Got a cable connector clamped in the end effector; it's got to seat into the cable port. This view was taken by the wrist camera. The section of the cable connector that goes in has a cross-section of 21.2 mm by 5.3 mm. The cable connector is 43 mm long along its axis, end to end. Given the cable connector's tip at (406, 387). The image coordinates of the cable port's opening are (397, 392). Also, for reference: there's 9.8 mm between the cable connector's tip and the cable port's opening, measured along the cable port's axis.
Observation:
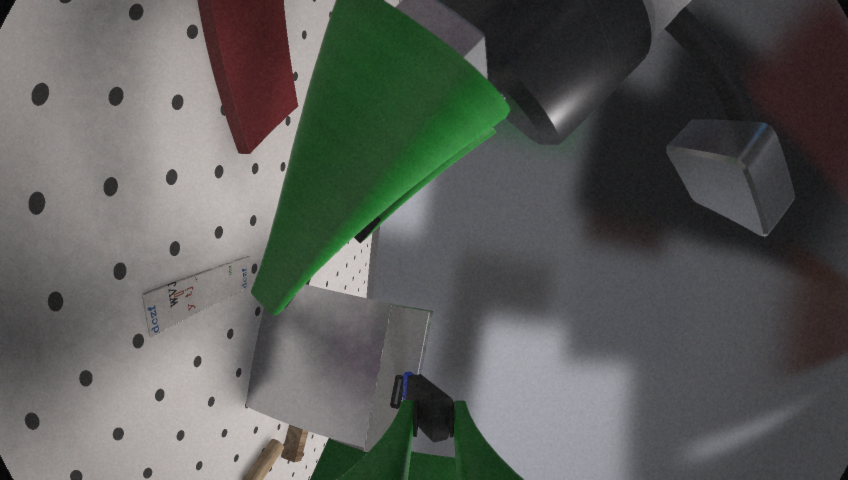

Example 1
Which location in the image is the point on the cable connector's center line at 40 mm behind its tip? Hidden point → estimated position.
(438, 417)
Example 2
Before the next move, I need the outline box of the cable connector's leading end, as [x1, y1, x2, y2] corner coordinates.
[402, 371, 411, 402]
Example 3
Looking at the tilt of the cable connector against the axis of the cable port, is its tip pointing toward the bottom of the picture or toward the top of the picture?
up
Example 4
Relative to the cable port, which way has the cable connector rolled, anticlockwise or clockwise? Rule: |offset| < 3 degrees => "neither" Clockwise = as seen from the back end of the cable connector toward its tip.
anticlockwise
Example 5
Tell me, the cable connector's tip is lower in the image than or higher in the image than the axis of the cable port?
higher
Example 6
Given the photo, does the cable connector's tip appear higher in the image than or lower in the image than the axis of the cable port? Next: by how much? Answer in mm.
higher, 4.7 mm
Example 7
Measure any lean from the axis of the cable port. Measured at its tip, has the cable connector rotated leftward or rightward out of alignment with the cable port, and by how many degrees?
Leftward, 25.8°
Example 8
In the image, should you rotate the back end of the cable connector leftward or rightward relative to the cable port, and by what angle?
Leftward, 25.8°
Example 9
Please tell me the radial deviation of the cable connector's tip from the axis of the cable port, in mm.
7.9 mm
